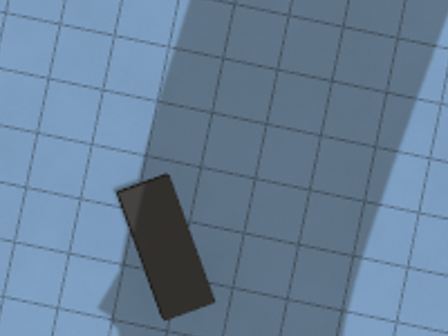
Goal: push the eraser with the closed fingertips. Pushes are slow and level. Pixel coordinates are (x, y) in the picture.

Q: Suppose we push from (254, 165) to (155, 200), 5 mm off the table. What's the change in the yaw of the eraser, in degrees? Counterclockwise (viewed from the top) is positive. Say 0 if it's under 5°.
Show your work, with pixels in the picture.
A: In the picture, it goes mostly left.
The center of mass is at (165, 246).
The push's line passes above the center of mass.
Pushing left, above the center of mass, turns it counterclockwise.
Answer: 26
